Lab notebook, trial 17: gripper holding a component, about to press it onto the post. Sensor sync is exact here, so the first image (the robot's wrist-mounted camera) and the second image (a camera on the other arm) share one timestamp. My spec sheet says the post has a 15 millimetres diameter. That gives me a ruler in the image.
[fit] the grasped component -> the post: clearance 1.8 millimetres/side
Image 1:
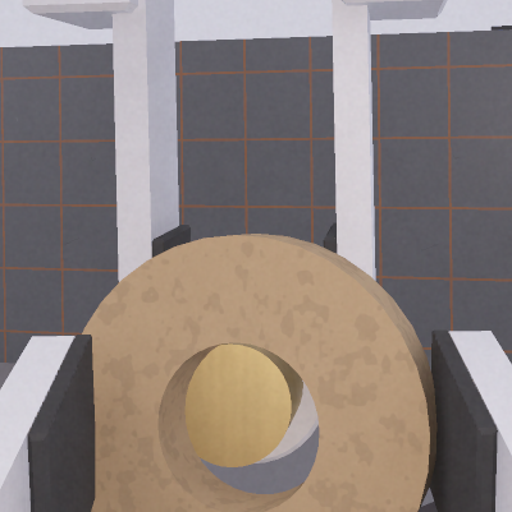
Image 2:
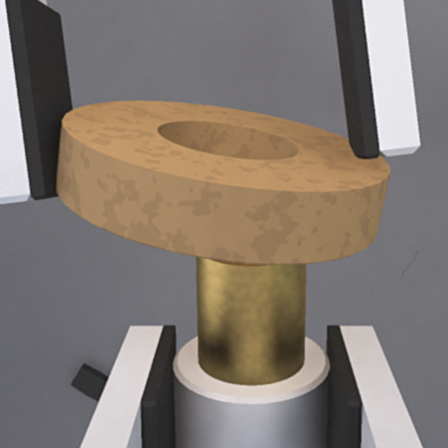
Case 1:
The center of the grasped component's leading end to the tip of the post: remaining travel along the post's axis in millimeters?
6.1 mm
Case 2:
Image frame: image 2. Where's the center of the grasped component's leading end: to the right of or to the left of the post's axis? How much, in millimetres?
4.3 mm left
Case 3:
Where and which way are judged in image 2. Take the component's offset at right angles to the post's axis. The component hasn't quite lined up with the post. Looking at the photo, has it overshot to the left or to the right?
It has overshot to the left.
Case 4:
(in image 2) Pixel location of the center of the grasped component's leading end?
[218, 202]
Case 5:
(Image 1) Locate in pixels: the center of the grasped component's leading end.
[259, 413]
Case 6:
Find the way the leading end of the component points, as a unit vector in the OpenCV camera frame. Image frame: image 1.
[0.27, 0.07, 0.96]
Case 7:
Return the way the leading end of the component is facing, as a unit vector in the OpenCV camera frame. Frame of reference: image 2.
[-0.16, 0.95, 0.27]
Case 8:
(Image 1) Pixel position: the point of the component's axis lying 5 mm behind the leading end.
[246, 421]
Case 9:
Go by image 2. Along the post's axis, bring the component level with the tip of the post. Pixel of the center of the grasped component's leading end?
[219, 245]
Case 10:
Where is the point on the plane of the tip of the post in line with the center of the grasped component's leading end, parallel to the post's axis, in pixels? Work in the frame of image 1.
[265, 404]
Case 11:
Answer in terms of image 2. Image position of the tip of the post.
[251, 245]
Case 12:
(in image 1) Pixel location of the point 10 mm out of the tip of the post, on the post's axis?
[217, 420]
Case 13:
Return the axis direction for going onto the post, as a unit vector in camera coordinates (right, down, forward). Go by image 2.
[0.00, 0.96, 0.28]
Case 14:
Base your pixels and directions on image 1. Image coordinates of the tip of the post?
[231, 405]
